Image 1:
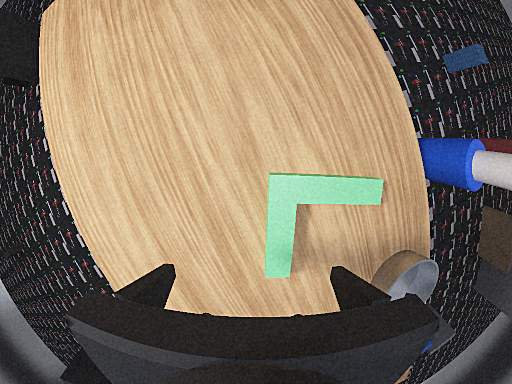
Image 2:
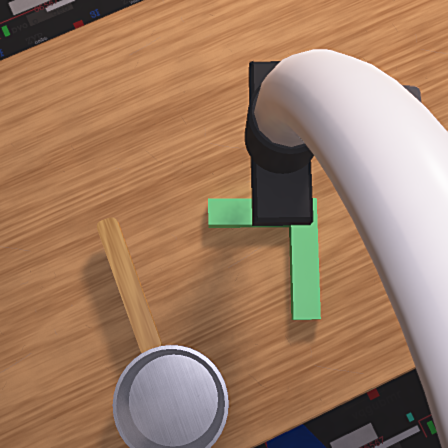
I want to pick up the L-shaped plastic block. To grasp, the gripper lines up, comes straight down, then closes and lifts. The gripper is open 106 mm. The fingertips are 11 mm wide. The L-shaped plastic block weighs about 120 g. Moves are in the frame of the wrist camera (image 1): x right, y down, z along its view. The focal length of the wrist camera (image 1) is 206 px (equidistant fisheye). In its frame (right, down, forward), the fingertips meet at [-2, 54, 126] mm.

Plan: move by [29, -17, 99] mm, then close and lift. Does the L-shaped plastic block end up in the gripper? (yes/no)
yes
